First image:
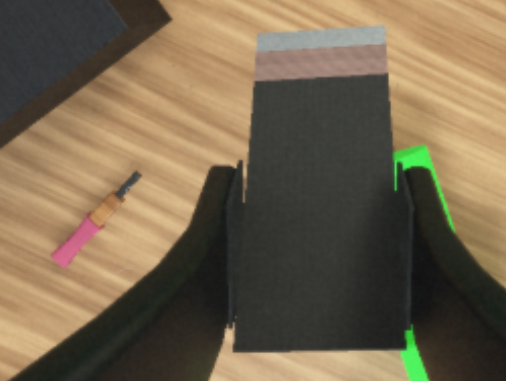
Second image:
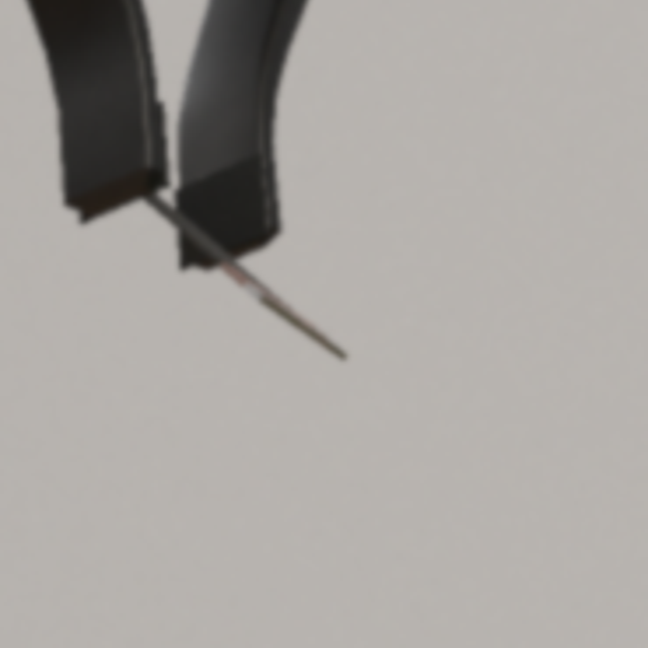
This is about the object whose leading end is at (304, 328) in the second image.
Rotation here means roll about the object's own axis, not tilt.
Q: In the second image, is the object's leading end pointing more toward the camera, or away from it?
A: Toward
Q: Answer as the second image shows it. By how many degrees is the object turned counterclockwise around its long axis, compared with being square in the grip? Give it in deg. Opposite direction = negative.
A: -7
